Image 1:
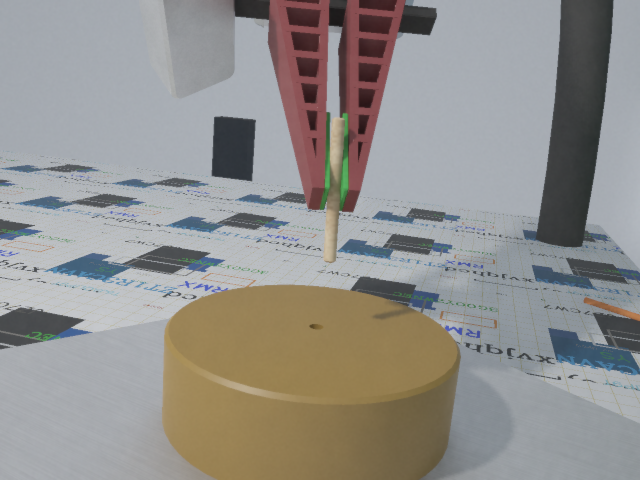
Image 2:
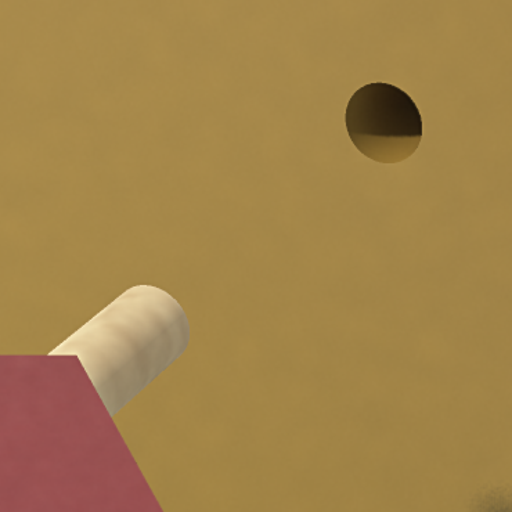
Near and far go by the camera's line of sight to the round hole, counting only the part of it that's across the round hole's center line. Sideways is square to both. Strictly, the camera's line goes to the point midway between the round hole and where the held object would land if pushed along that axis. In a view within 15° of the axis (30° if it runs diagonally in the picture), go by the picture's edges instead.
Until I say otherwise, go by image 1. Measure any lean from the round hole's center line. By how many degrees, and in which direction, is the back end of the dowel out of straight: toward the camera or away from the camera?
5°, away from the camera
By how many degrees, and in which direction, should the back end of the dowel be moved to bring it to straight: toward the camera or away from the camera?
5°, toward the camera
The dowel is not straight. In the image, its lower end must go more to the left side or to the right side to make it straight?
left
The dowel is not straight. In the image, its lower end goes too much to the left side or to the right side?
right
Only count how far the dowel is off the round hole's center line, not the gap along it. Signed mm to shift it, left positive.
2.7 mm
